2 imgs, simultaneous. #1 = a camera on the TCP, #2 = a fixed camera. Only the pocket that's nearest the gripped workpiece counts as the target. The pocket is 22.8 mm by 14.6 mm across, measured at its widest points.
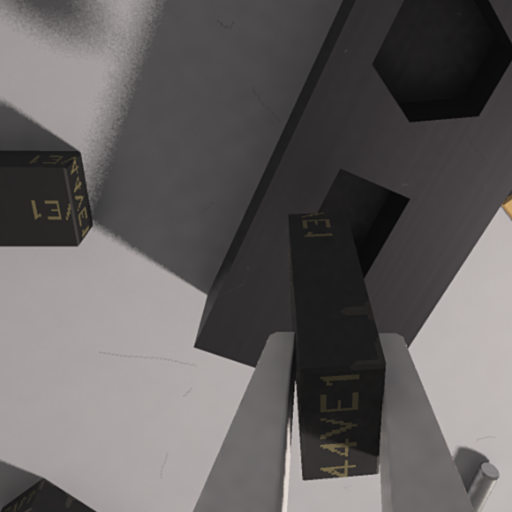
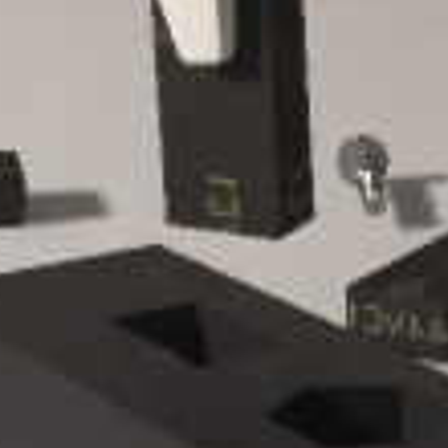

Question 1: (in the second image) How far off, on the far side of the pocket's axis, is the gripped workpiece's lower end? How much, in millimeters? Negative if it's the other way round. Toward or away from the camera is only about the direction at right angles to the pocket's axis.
+3.9
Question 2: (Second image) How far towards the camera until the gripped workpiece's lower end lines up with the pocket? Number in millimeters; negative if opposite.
+3.9
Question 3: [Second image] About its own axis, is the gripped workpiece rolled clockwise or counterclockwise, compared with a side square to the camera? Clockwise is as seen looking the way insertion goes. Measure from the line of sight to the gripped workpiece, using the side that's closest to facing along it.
clockwise
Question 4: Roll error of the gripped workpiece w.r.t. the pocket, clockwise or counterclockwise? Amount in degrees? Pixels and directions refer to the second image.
25° counterclockwise
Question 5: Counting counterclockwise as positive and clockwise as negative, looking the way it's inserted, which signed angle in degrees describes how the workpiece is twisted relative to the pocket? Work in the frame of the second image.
25°
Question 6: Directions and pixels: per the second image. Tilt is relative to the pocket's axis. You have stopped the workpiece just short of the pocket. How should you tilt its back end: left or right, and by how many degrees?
Right, 3°
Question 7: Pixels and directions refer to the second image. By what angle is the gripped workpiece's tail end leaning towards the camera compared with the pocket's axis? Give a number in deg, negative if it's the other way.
+2
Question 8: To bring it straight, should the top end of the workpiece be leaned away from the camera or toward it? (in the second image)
Lean it 2 degrees away from the camera.
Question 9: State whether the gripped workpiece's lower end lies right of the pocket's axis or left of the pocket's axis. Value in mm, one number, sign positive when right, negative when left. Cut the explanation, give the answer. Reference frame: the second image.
+5.7
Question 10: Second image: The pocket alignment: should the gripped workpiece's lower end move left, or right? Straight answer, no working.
left
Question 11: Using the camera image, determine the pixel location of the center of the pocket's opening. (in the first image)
(348, 233)
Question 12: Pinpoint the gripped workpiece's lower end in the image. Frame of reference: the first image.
(317, 258)
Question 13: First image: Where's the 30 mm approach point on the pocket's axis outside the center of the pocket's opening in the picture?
(361, 330)
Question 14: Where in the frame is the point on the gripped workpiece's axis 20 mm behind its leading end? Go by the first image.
(328, 335)
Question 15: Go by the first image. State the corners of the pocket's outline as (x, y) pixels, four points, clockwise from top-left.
(340, 168), (410, 198), (356, 292), (289, 267)
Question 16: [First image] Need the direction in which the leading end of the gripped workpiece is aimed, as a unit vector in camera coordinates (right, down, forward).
[-0.11, -0.46, 0.88]
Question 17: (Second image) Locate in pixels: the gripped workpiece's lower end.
(240, 223)
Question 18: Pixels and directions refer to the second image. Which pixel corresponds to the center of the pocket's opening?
(197, 332)
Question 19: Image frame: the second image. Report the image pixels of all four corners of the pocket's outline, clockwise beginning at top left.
(105, 319), (196, 300), (292, 346), (199, 367)
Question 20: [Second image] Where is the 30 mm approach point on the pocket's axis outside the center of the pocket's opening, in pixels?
(196, 113)
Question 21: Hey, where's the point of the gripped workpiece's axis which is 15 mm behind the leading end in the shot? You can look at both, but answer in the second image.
(233, 115)
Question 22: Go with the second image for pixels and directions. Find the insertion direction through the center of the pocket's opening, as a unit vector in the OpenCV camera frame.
[0.02, 0.97, 0.23]
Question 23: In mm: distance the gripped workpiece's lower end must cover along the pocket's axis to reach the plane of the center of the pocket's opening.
14.0 mm
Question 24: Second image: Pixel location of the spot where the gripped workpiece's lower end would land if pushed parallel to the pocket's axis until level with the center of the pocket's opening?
(240, 323)
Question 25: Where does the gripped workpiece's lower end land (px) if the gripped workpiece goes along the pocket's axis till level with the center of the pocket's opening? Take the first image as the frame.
(315, 220)
